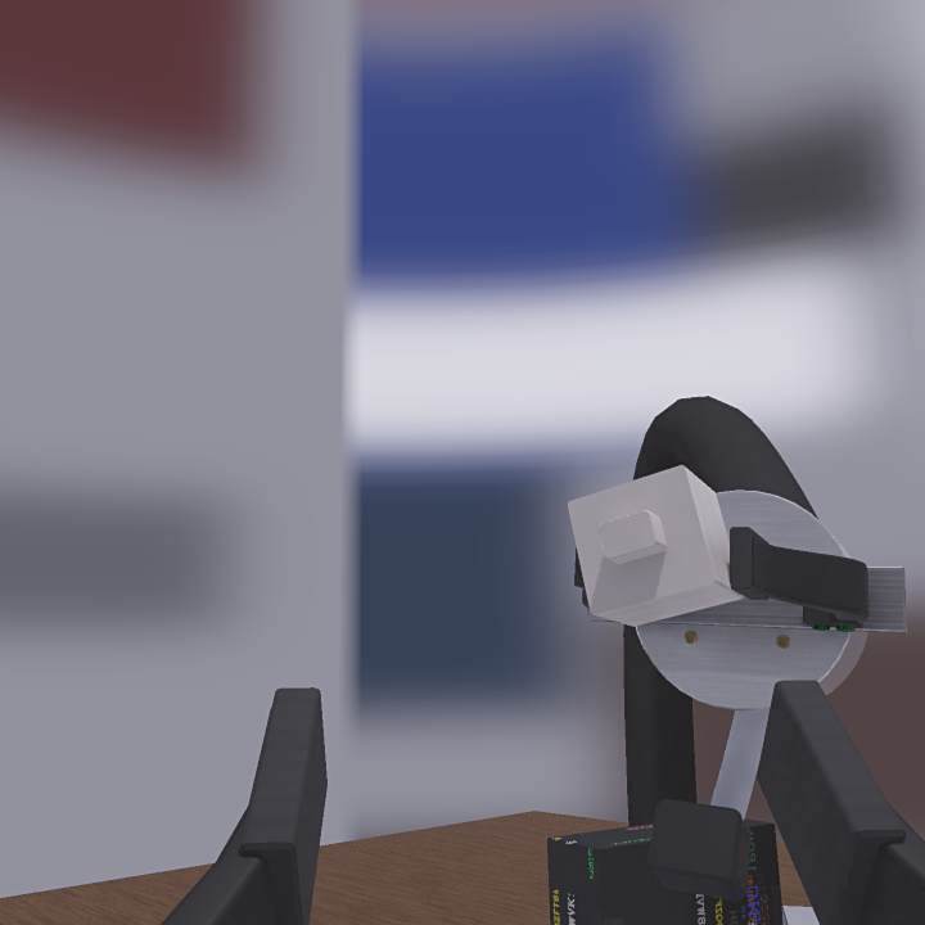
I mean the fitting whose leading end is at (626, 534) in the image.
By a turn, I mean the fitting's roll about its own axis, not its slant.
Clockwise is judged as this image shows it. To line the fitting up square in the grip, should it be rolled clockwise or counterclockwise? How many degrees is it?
15.9° clockwise

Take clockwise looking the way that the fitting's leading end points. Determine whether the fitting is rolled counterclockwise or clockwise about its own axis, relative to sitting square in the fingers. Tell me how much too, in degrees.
15.9° clockwise

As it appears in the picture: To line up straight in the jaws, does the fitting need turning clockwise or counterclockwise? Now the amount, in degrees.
15.9° clockwise

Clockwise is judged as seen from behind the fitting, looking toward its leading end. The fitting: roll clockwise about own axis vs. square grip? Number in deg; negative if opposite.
15.9
